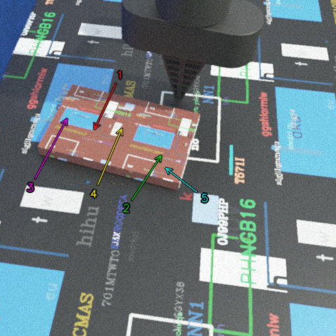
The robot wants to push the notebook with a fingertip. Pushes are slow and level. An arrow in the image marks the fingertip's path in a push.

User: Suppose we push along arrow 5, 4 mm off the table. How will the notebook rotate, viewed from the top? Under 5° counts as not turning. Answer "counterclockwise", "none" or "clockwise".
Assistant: none
